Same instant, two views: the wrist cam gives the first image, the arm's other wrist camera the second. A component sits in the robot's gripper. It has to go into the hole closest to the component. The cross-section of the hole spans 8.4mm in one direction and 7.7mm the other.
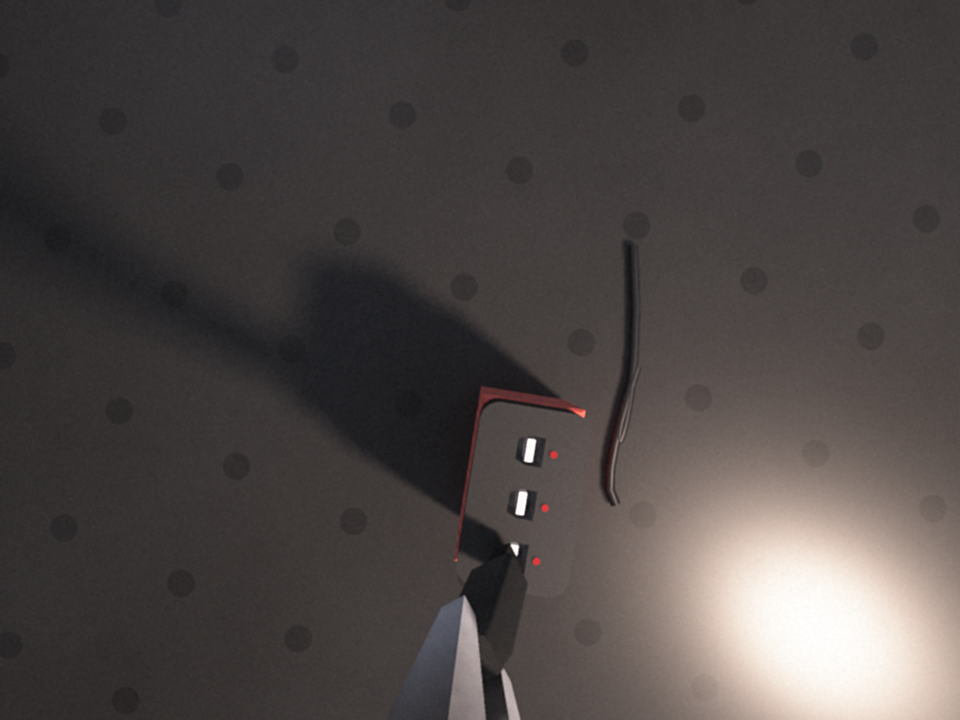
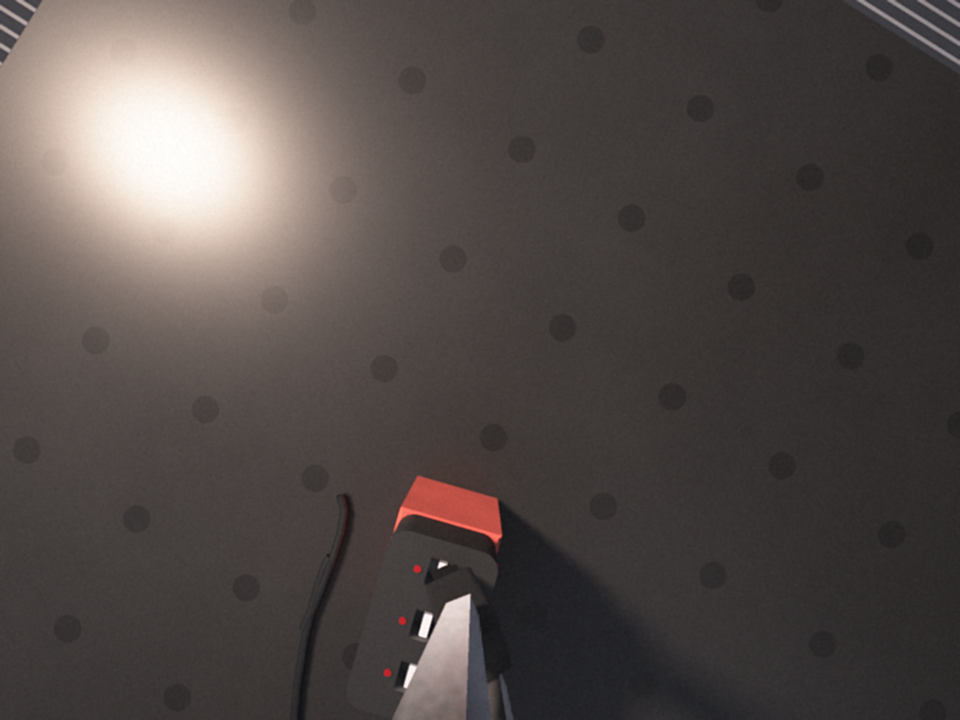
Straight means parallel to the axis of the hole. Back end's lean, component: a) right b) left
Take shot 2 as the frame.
a
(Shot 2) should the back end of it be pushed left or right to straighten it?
left
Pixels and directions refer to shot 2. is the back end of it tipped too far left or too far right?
right
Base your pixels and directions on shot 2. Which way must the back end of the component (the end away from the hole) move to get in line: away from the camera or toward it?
Away from the camera
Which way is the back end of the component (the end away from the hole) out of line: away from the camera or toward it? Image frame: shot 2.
Toward it
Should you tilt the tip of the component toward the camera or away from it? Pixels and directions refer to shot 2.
toward
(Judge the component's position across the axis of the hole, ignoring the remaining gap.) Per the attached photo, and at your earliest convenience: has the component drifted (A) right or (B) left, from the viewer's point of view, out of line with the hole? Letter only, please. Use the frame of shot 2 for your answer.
A
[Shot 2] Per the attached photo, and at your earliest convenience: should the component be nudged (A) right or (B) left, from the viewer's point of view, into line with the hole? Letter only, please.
B
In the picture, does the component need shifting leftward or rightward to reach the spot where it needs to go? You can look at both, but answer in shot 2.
It needs shifting leftward.
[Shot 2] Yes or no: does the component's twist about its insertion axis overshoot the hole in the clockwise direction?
No
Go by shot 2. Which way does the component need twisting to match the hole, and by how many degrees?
Clockwise, 37°
